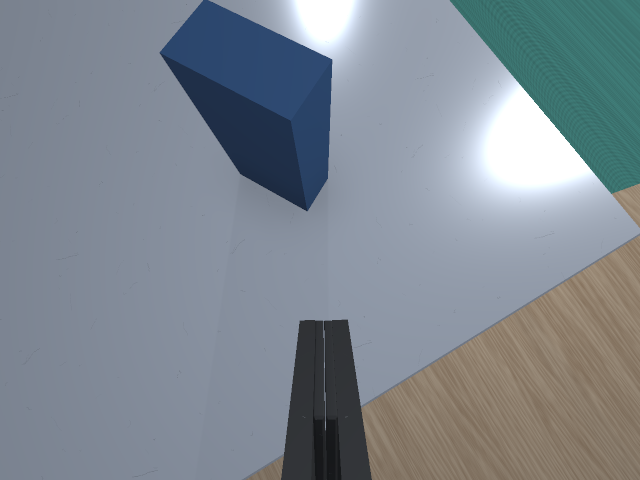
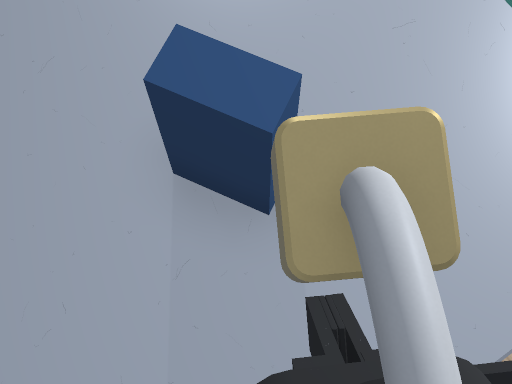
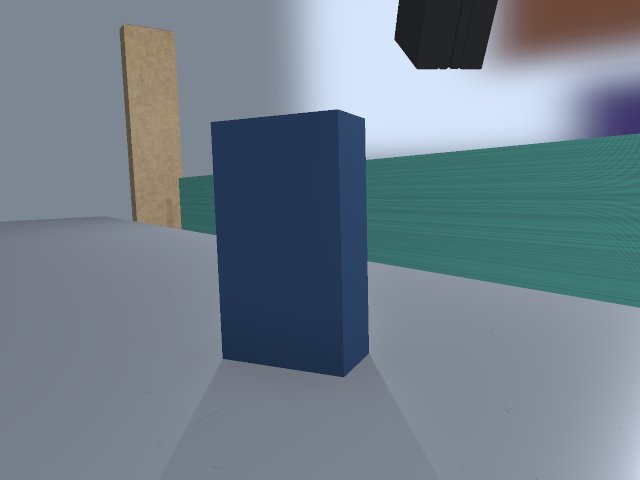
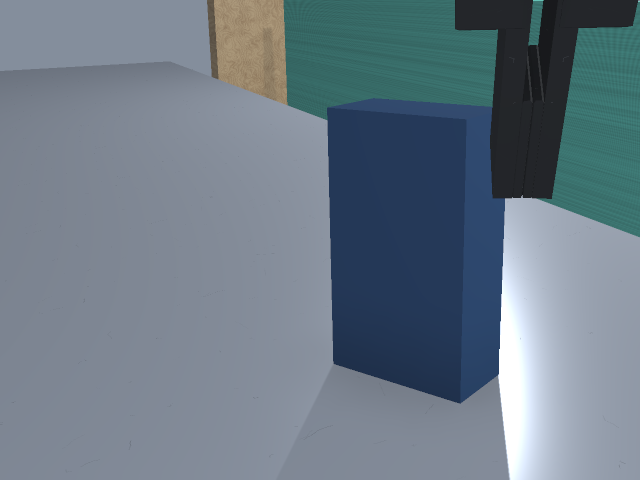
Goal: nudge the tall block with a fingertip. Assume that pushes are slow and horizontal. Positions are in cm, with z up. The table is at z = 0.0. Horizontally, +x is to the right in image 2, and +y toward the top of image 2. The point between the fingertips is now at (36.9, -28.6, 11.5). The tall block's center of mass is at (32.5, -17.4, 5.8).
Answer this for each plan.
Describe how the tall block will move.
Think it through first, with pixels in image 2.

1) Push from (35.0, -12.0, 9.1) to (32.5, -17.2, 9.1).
Center of mass: (228, 131)
Path: (274, 9) to (225, 98)
The push is 9.1 cm up, and the edge of the base is 1.7 cm past the center of mass.
Tipping takes table friction over about 0.2, and most tables have more.
Answer: It starts to tip over.
